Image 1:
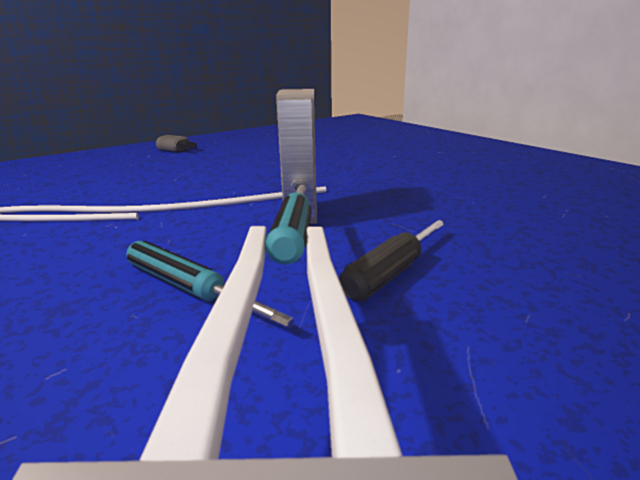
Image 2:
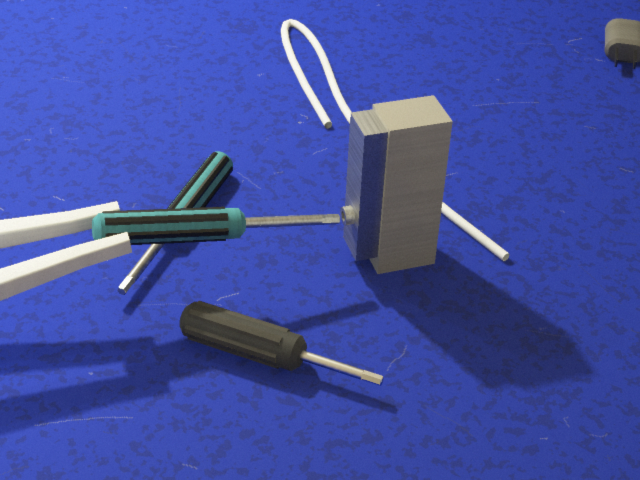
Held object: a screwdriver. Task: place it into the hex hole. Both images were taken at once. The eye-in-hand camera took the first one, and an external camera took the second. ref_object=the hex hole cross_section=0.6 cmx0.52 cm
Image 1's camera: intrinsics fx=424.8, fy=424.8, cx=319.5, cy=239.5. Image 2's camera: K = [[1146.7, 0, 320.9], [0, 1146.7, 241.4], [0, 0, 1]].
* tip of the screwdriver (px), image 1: (301, 188)
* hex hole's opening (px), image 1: (298, 187)
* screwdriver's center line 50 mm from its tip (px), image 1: (297, 204)
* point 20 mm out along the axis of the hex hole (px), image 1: (297, 197)
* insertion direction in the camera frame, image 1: [-0.02, -0.43, 0.90]
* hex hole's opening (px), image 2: (343, 216)
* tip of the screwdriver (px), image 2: (338, 218)
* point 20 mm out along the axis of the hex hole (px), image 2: (307, 222)
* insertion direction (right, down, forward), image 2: [0.95, -0.17, 0.25]
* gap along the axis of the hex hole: 3 mm
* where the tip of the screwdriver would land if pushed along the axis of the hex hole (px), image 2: (344, 217)
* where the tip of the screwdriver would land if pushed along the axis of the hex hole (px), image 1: (301, 186)
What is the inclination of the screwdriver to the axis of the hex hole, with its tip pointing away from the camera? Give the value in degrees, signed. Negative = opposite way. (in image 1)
7
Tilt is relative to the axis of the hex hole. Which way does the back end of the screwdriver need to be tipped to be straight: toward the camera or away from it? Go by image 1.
The back end needs to be tipped away from the camera.
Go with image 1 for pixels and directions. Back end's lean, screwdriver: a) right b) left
b
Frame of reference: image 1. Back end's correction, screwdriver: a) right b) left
a
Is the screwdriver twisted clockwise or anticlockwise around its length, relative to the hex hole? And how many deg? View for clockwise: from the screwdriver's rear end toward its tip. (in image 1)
Hard to tell from this view: somewhere between 28° clockwise and 2° anticlockwise. A closer look or another angle would help.
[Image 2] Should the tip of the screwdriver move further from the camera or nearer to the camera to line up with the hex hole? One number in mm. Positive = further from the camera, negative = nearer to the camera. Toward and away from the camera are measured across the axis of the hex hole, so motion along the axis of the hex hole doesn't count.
2
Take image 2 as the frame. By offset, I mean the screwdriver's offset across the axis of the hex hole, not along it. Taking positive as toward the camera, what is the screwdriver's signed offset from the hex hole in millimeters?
+2 mm
